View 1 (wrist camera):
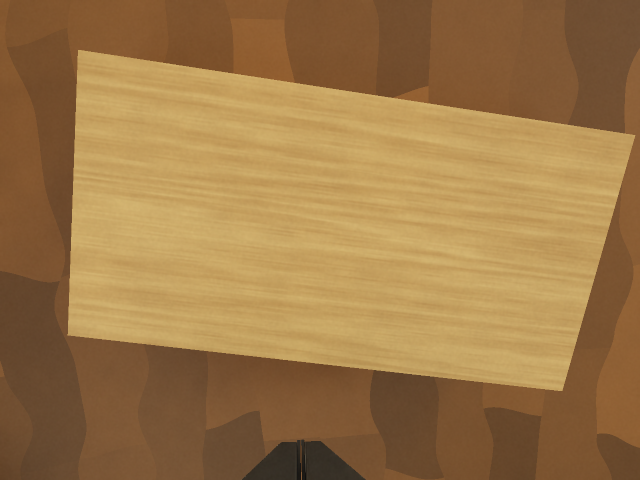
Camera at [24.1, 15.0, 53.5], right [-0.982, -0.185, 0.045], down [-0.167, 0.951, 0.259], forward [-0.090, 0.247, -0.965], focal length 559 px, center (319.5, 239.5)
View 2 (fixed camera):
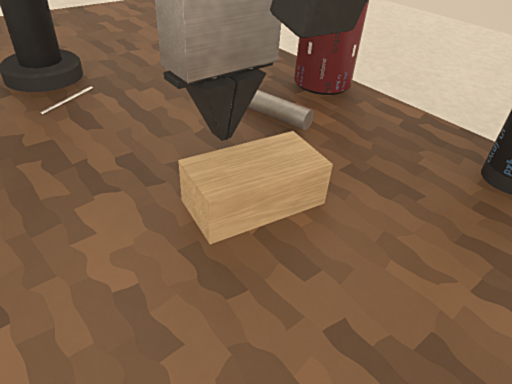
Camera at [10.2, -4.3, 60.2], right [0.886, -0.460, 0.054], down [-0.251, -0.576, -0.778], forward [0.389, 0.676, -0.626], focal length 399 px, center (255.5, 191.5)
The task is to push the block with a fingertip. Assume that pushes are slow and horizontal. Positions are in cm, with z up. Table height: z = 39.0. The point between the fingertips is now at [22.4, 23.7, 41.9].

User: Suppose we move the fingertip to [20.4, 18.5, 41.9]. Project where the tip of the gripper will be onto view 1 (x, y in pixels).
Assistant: [432, 279]

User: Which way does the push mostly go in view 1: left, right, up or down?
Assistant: up

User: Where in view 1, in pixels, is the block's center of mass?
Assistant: [337, 215]

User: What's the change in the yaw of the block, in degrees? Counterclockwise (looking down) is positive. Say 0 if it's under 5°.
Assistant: 29

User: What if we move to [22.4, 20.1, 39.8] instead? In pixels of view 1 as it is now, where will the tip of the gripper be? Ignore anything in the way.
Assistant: [324, 298]
